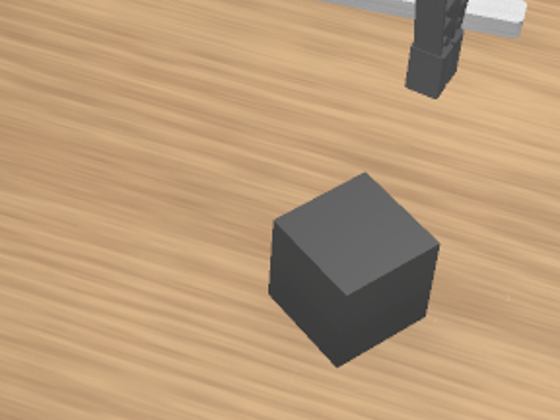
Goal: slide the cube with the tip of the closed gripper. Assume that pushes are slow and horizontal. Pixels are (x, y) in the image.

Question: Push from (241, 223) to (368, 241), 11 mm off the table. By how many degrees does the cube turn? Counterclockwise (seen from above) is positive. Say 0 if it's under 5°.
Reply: -29
